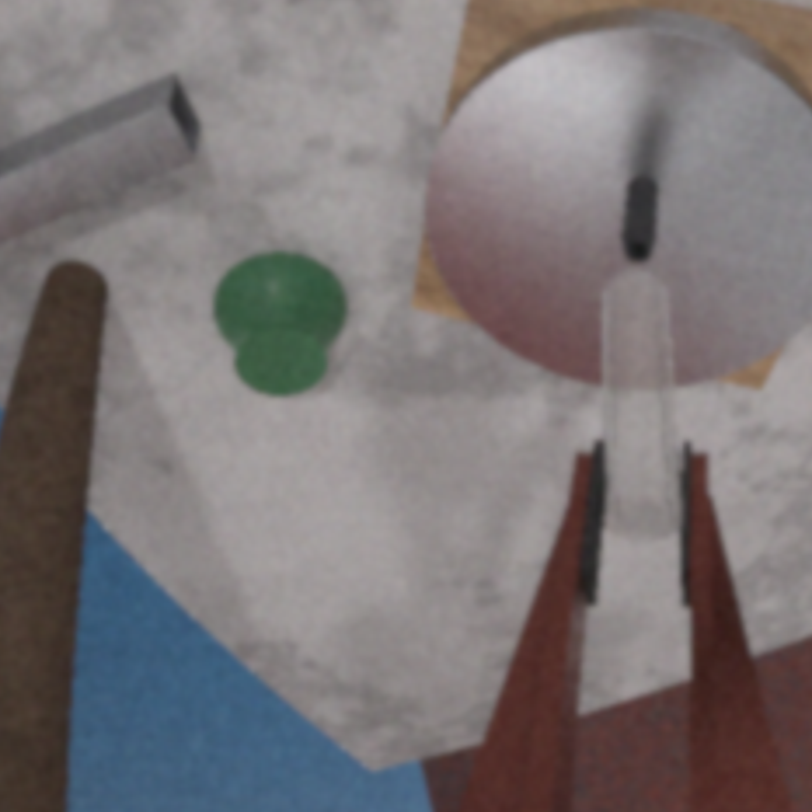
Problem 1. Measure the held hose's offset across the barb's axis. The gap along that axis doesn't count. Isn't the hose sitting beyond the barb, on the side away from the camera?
Yes
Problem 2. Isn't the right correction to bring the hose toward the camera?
Yes
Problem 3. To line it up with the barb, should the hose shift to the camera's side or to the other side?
the camera's side
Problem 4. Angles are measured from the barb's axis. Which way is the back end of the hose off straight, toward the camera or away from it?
Away from the camera, by 2°.
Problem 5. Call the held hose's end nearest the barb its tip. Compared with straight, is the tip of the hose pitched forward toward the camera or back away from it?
The tip is pitched forward toward the camera.
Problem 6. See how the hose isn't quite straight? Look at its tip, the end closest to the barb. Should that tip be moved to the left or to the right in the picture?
Right
